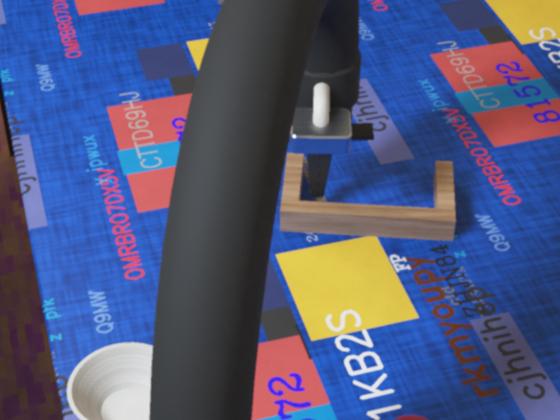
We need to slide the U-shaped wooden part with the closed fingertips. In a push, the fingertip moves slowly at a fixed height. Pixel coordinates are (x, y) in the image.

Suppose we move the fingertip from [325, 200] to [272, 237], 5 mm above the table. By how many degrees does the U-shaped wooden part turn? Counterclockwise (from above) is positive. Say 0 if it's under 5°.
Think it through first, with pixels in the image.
In the image, it goes mostly left.
The center of mass is at [367, 206]. Projected to the push's height, it's at [367, 212].
The push's line passes above the center of mass.
Pushing left, above the center of mass, turns it counterclockwise.
Answer: 14
